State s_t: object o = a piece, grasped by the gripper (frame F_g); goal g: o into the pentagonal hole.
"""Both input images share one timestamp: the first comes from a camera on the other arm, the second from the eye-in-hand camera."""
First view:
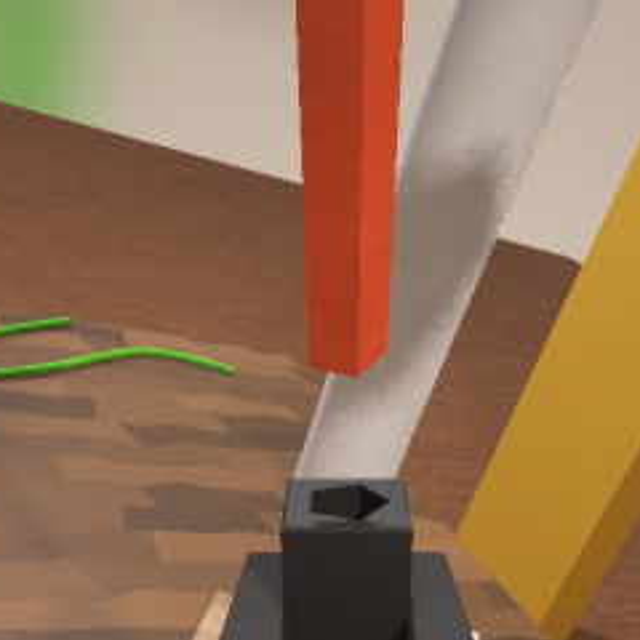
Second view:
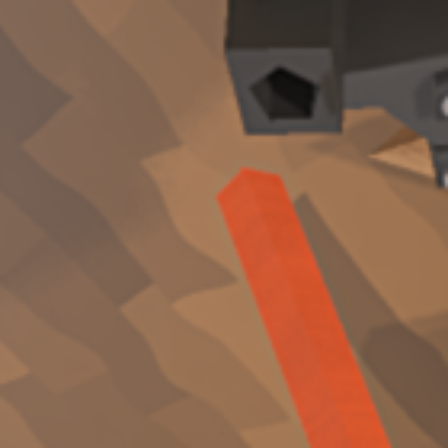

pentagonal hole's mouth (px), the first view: (346, 501)
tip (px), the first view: (344, 351)
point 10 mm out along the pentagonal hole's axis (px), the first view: (346, 414)
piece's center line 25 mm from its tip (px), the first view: (344, 94)
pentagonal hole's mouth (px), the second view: (285, 96)
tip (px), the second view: (250, 193)
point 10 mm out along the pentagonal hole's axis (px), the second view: (282, 157)
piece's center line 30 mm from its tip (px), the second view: (325, 385)
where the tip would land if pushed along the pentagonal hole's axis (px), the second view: (256, 98)
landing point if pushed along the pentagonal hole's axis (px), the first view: (344, 486)
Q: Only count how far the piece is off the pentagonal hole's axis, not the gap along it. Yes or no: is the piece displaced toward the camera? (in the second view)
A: No
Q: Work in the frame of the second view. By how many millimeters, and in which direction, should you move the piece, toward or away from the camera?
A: 1.1 mm toward the camera
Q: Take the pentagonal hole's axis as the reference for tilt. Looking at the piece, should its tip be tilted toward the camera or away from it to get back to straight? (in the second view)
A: toward
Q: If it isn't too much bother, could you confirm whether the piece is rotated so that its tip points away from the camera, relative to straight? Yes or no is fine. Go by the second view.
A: Yes
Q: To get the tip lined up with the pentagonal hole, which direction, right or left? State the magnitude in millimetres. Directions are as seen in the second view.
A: right, 3.8 mm
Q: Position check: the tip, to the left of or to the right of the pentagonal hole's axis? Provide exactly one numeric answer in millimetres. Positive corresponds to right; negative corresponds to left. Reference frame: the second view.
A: -3.8
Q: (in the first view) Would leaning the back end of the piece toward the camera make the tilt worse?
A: Yes
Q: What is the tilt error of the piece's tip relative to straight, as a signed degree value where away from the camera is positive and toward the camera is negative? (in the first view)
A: +21°
